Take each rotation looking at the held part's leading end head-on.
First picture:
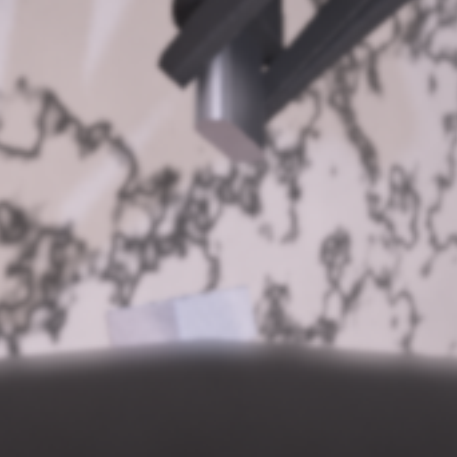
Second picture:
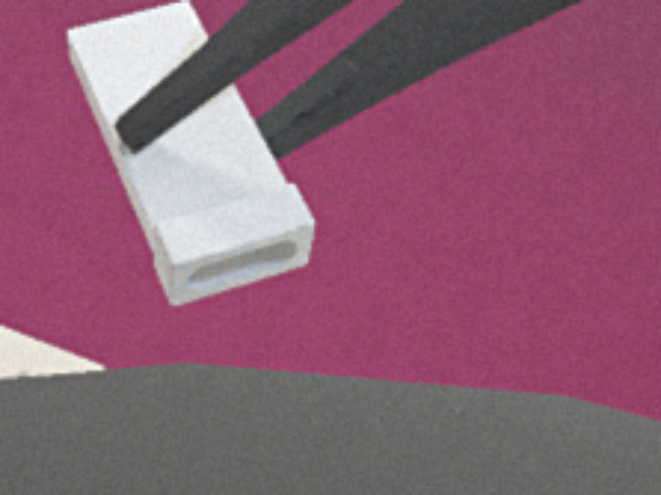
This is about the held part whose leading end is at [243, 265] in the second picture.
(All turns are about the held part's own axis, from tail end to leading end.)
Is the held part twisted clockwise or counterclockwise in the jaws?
Clockwise
